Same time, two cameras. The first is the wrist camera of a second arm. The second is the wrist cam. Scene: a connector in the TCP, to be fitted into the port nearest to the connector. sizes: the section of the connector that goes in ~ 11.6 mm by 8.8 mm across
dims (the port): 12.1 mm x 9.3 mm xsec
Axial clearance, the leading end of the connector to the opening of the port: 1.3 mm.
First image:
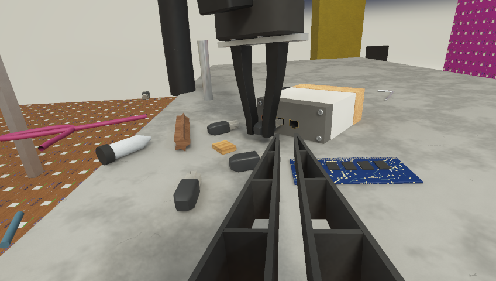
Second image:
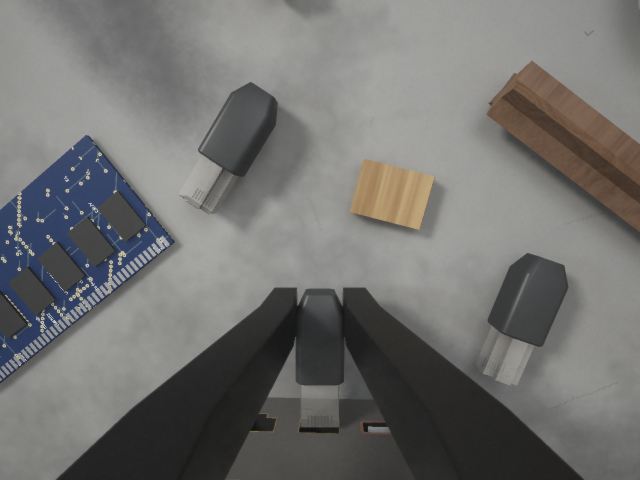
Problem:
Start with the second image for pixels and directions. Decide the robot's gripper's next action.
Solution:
Roll the connector 2° clockwise, as seen from its tail end. Then push it straight in.
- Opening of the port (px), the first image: (279, 120)
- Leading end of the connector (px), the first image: (278, 121)
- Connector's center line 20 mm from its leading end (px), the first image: (268, 125)
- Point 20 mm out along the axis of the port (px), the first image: (269, 125)
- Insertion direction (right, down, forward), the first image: [0.66, -0.31, 0.68]
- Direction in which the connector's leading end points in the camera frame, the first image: [0.66, -0.31, 0.68]
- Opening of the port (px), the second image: (319, 425)
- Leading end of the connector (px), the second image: (319, 421)
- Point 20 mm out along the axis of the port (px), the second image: (319, 364)
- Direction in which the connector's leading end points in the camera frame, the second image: [0.00, 0.99, 0.11]
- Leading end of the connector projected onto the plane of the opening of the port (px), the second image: (319, 425)
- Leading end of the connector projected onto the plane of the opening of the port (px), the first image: (279, 121)
